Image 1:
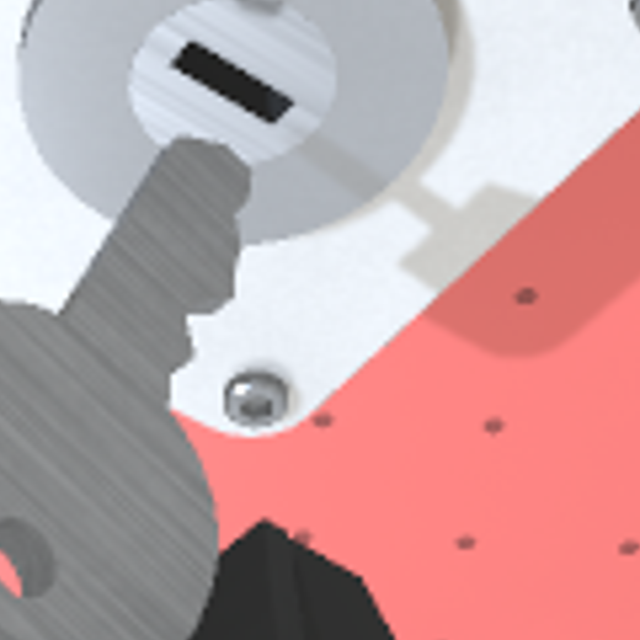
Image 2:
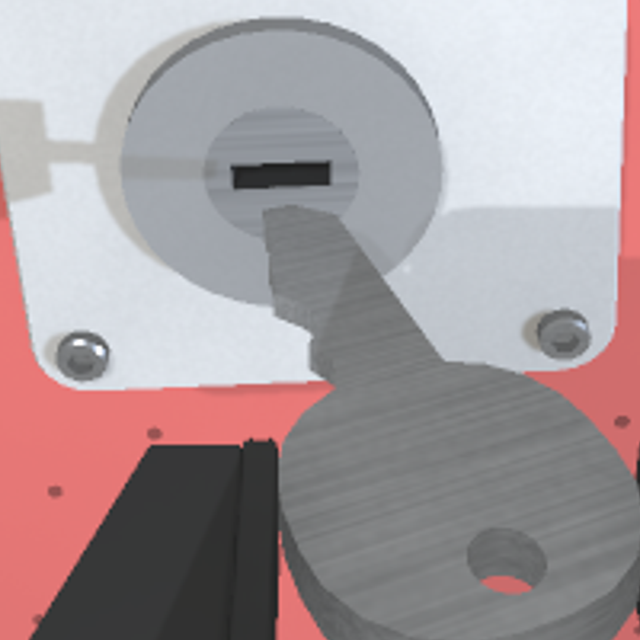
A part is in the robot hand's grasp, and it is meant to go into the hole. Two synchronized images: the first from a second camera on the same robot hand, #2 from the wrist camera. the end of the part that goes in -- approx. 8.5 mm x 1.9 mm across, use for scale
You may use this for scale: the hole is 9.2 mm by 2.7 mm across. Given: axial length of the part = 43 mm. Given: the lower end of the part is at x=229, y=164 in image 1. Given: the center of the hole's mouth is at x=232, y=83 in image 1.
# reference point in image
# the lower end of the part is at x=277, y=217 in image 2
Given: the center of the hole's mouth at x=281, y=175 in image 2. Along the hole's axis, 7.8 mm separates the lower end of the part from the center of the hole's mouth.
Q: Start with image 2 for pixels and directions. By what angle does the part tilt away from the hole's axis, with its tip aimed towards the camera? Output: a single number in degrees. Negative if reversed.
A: -10
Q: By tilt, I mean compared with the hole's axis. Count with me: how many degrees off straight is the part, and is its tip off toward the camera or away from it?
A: 10 degrees, away from the camera.
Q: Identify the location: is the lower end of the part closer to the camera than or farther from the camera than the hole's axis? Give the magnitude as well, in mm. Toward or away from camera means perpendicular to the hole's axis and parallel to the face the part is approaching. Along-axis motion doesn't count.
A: 1 mm closer
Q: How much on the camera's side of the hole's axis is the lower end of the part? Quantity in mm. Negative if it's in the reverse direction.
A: 1
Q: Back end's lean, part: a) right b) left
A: a
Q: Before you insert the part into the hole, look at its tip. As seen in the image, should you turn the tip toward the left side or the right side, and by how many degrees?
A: The right side, 19 degrees
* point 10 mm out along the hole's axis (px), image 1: x=244, y=172
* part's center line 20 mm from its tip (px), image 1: x=132, y=339
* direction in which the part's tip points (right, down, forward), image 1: [0.36, -0.42, 0.83]
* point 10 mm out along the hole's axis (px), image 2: x=277, y=247
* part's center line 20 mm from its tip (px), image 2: x=365, y=359
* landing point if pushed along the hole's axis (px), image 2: x=280, y=162
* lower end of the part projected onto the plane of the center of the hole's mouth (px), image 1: x=220, y=95
